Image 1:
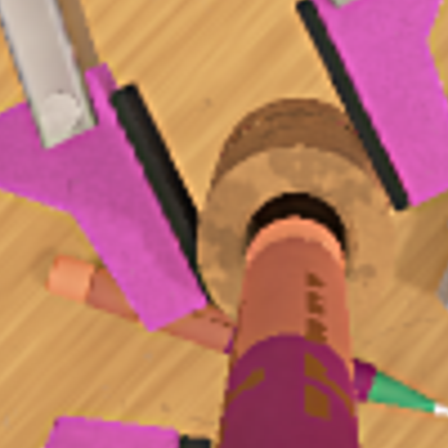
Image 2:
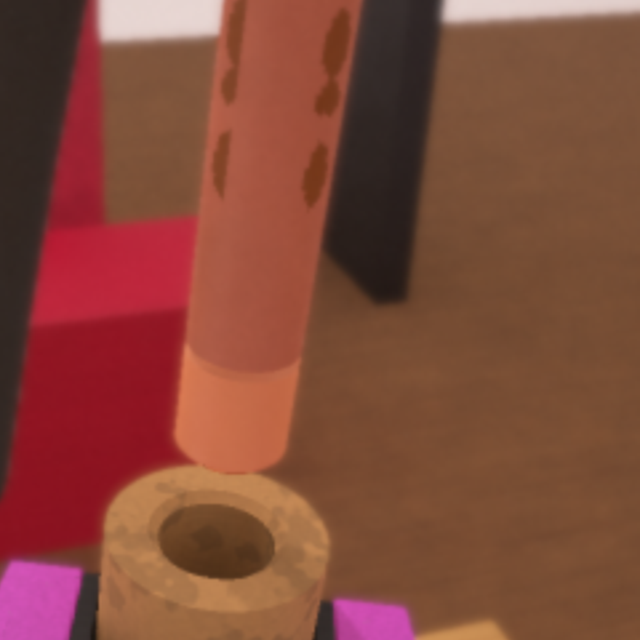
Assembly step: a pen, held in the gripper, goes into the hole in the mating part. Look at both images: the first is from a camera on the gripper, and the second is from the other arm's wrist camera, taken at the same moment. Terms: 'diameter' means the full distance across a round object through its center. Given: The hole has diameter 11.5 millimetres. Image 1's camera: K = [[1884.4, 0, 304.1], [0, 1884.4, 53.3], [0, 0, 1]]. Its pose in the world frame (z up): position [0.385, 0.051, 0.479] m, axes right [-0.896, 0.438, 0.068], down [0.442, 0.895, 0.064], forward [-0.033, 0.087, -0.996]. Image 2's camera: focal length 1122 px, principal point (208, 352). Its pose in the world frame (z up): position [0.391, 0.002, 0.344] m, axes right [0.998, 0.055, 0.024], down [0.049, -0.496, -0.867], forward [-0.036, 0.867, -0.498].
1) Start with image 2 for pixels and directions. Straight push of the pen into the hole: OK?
Yes. It's lined up and straight, so guide it straight in.
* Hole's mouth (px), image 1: (295, 245)
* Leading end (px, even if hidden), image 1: (295, 264)
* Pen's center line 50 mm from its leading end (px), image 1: (289, 401)
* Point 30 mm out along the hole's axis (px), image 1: (293, 310)
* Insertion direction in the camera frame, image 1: [0.00, -0.10, 0.99]
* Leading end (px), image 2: (229, 447)
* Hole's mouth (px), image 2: (217, 532)
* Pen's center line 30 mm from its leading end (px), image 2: (272, 136)
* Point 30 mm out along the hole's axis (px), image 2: (256, 250)
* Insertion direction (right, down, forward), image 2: [-0.10, 0.86, 0.50]
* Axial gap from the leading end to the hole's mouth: 9.9 mm
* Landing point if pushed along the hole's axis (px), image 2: (217, 532)
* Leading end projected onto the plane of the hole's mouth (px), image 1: (295, 245)
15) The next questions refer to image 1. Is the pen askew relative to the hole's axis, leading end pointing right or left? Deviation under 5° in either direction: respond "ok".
ok
